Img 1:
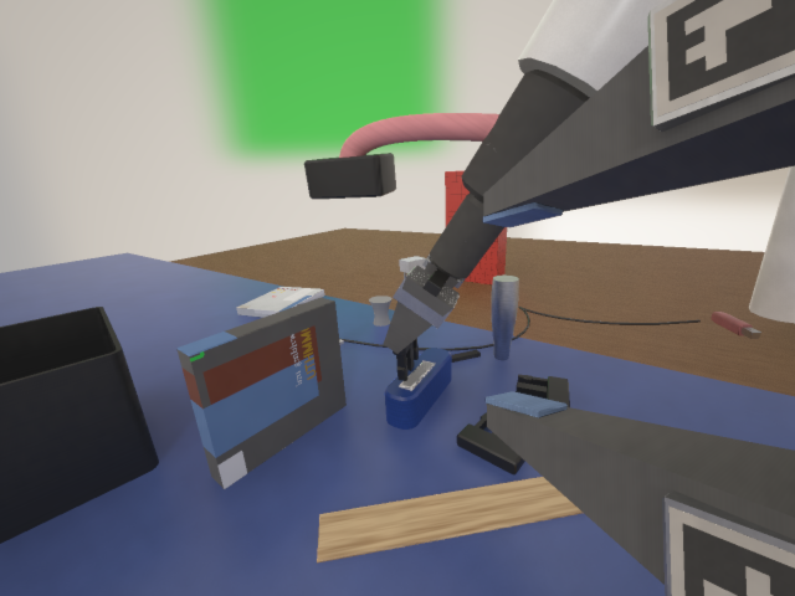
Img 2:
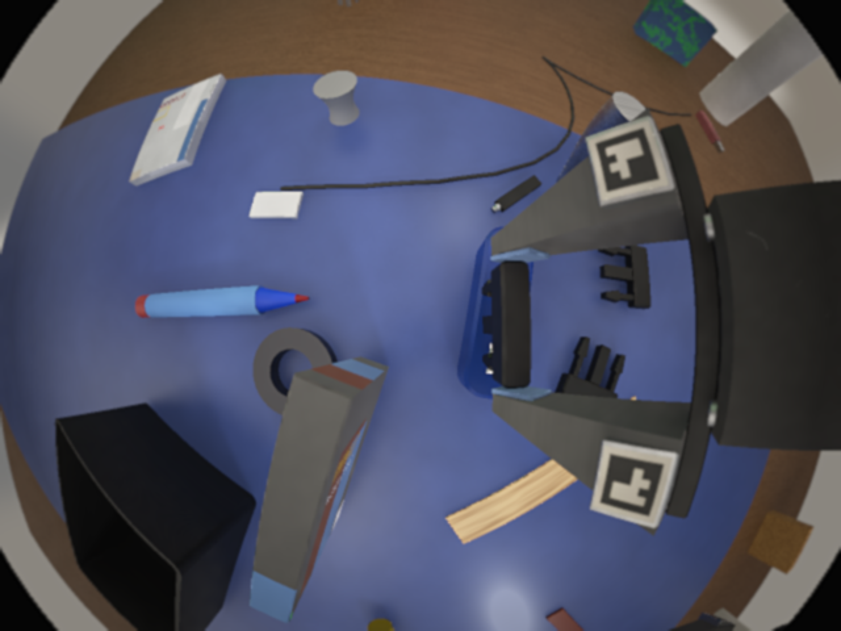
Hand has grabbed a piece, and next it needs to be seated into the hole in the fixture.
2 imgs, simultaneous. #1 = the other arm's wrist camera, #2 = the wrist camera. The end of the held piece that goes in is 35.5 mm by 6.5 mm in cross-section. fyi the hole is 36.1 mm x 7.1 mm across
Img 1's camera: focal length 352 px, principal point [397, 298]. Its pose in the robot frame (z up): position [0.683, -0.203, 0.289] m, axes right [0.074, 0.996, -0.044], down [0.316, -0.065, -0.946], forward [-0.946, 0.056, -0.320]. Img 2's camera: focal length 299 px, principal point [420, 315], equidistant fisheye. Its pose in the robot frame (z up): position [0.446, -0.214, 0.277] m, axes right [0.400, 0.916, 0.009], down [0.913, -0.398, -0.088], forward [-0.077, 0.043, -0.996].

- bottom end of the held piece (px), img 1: [408, 368]
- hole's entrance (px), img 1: [418, 373]
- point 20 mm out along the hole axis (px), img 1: [417, 349]
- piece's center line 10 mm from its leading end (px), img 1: [408, 356]
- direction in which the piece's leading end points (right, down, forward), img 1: [0.07, 0.93, 0.37]
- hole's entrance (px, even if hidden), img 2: [505, 329]
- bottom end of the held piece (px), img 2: [489, 324]
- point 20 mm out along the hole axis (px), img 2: [521, 327]
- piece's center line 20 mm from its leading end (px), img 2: [502, 324]
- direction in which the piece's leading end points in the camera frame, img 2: [0.00, 0.03, 1.00]
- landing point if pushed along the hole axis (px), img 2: [488, 325]
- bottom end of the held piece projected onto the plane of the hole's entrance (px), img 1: [408, 370]
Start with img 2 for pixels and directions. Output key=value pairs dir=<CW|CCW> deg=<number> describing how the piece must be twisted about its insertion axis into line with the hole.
dir=CW deg=11
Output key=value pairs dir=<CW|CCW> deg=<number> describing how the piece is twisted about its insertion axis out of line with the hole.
dir=CCW deg=11
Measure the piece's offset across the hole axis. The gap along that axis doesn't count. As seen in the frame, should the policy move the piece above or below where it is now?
Below
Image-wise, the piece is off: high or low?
High
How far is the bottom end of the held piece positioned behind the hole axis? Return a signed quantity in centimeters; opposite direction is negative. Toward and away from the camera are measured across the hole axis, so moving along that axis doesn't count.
-0.7
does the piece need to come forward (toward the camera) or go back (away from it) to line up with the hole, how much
back, 7 mm
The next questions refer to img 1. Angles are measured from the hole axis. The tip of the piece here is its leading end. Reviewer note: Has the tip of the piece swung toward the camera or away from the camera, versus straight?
The tip has swung 3° away from the camera.
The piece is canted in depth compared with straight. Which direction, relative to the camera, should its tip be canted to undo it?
Toward the camera
